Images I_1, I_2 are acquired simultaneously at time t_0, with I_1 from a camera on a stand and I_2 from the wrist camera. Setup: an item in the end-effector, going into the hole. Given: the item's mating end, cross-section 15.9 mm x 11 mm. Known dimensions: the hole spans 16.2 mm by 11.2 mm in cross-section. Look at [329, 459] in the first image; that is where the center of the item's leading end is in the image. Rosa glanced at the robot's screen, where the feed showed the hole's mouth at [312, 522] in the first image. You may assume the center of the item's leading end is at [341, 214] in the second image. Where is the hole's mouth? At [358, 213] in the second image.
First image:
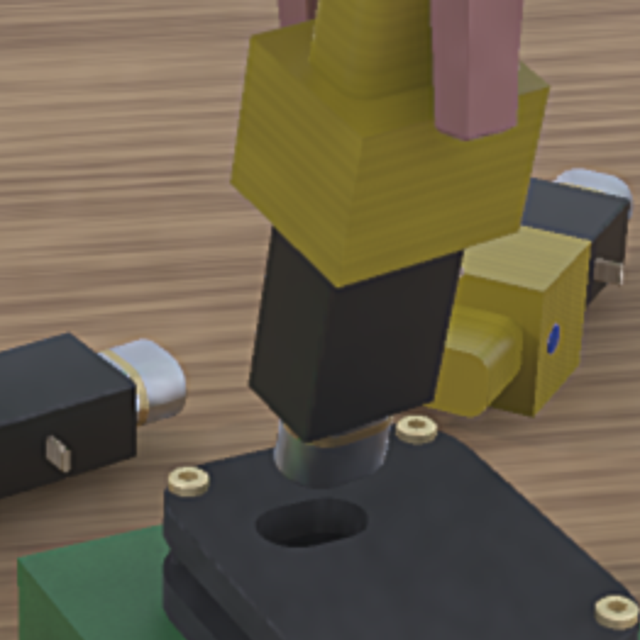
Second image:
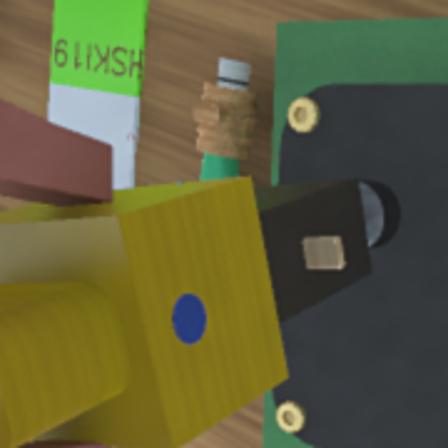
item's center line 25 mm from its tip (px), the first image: [355, 312]
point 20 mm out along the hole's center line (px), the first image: [317, 394]
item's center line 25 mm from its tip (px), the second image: [253, 251]
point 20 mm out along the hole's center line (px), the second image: [294, 214]
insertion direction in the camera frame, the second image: [0.47, -0.17, 0.87]
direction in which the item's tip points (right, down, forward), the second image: [0.46, -0.36, 0.81]
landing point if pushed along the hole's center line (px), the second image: [369, 214]
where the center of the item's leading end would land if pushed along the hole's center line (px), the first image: [326, 519]
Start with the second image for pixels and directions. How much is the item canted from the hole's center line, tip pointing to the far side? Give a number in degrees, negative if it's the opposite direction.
0
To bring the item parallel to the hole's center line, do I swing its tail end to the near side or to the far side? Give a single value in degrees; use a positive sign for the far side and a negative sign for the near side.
0
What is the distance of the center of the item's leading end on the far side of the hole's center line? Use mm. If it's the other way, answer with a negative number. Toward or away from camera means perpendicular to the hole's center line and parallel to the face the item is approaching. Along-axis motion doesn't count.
-2.2
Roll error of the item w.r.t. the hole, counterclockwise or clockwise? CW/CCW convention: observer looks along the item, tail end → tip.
counterclockwise
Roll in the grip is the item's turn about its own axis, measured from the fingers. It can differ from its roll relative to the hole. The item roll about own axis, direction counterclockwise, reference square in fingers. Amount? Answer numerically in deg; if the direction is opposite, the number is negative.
0
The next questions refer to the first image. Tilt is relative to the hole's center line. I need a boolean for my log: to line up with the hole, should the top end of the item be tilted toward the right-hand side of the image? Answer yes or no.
no
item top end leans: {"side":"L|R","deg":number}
{"side":"R","deg":6}
